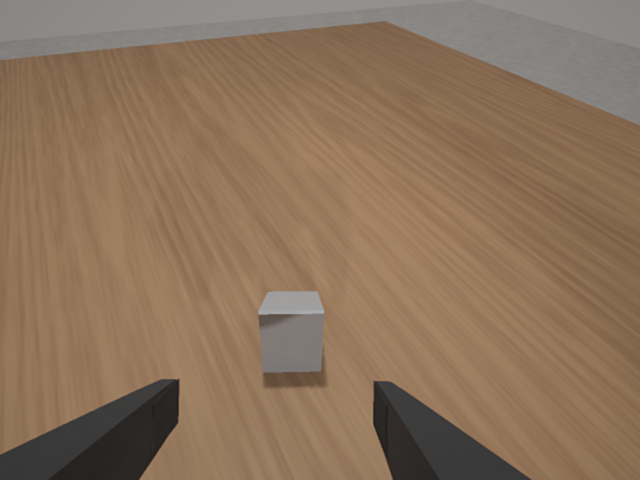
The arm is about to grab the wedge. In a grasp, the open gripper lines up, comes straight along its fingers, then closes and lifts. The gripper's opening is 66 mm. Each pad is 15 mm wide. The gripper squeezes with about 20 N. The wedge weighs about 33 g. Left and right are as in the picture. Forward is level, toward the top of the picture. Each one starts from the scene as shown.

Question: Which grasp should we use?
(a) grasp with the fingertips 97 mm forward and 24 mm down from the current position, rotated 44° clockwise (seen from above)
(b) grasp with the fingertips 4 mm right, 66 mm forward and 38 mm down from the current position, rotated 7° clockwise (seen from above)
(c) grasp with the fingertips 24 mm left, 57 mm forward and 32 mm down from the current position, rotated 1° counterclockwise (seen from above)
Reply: (b)

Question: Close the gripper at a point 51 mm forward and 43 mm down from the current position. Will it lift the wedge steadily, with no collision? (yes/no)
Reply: yes

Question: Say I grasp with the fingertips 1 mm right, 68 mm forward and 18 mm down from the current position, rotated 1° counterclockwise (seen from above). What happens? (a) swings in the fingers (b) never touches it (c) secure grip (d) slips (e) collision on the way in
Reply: c

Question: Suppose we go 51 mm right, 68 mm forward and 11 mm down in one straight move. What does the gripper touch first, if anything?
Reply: The wedge

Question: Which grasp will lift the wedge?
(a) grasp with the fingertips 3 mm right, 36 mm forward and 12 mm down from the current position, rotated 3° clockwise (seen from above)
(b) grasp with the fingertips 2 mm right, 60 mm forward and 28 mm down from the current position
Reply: (b)
